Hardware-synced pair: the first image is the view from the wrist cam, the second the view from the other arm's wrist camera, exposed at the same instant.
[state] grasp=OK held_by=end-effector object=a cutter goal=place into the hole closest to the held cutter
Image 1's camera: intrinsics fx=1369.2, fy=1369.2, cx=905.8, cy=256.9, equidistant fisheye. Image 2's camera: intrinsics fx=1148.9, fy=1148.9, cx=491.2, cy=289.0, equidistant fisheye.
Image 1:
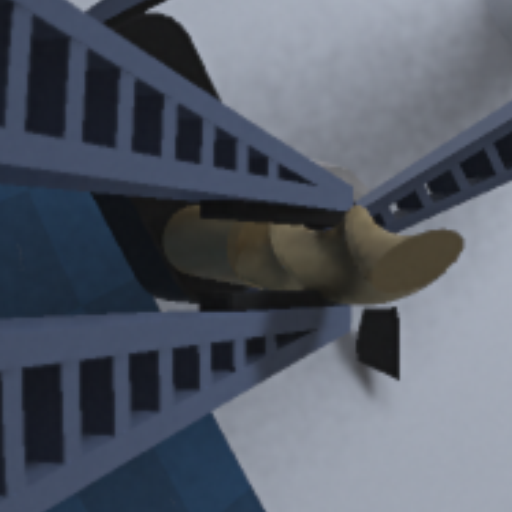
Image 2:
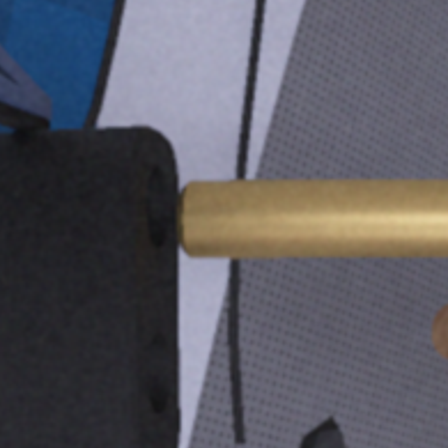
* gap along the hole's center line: 2.2 mm
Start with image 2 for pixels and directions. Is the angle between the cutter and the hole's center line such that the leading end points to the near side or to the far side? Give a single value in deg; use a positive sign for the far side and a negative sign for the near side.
-4
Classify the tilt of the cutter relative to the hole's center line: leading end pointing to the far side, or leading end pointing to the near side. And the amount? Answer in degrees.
4 deg to the near side
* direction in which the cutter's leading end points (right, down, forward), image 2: [-1.00, 0.00, -0.07]
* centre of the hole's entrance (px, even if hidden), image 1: (221, 229)
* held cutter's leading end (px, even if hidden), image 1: (193, 240)
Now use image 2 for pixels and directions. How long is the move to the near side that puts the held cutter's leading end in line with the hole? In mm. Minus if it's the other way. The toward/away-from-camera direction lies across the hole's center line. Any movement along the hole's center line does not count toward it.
+6.1
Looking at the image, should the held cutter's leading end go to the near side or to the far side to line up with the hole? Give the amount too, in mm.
6.1 mm to the near side
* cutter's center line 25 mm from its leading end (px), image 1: (229, 243)
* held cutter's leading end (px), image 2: (183, 219)
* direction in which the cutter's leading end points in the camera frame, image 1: [-0.69, -0.03, 0.73]
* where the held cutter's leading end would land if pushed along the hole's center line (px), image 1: (190, 240)
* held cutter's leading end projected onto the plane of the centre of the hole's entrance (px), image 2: (169, 219)
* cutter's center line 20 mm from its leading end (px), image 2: (311, 218)
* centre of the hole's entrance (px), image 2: (158, 207)
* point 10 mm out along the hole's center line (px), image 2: (222, 205)
